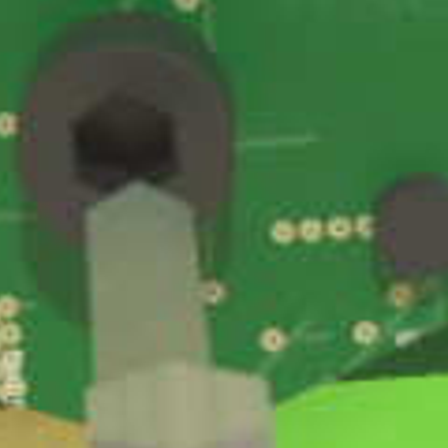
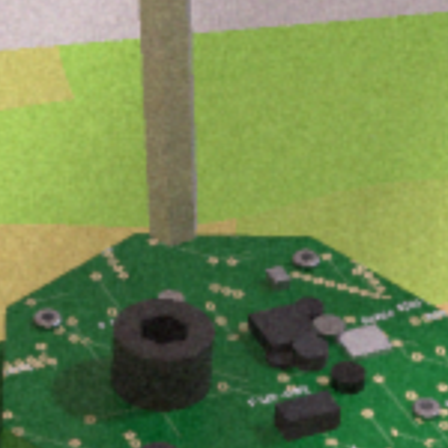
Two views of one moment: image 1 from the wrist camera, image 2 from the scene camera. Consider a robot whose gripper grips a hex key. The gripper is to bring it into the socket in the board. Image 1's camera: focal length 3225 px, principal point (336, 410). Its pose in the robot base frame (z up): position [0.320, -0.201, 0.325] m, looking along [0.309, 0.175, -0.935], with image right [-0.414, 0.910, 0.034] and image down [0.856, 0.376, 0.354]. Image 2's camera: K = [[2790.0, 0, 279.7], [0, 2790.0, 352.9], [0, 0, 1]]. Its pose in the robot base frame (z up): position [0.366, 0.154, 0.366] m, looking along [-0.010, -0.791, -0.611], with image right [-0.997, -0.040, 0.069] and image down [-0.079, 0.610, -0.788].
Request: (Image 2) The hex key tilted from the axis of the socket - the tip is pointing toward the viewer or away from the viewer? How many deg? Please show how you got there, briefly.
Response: If it were straight, the hex key would be seen about 55° from end-on
It's seen about 50° from end-on
Its rear end leans 55 - 50 = 5° toward the viewer, so its tip points away from the viewer
So: away, 5 degrees

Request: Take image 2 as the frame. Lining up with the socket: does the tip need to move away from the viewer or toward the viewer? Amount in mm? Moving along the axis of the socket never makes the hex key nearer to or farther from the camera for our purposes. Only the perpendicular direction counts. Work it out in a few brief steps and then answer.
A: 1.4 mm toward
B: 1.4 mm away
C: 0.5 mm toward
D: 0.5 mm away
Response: Image 2: tip at (173, 231), socket at (163, 327)
Image 1: tip at (139, 233), socket at (123, 153)
Let g be the gap along the axis, d the offset away from image 2's camera, and s the offset to the right in image 2
s ≈ 0.7 mm
In image 2 it looks 14.1 mm out along the axis: 0.8 g + 0.61 d = 14.1
In image 1 it looks 1.5 mm across the axis (right is positive): -0.96 d + 0.27 s = 1.5
Solving: g = 18.7 mm, d = -1.4 mm
So: B

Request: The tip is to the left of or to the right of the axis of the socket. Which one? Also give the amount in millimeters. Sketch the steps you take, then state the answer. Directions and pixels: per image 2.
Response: Tip at (173, 231), socket at (163, 327)
Gap along the axis ≈ 18.8 mm
Pushed straight in, it lands at (168, 333)
Its miss has a component of 4.6 px to the right
Scale that way ≈ 6.62 px/mm
Offset = 4.6 / 6.62 = 0.7 mm
So: right, 0.7 mm

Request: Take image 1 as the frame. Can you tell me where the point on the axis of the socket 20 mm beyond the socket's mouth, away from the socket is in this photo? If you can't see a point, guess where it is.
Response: (115, 241)

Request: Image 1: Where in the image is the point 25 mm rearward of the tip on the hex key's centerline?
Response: (155, 407)

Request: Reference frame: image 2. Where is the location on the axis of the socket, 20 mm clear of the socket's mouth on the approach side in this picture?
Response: (169, 219)

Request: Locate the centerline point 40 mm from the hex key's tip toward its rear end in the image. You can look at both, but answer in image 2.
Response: (165, 9)

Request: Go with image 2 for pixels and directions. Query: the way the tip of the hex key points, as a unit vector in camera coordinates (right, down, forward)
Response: [0.00, 0.73, 0.68]

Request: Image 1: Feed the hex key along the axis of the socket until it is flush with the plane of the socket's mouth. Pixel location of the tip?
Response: (146, 151)
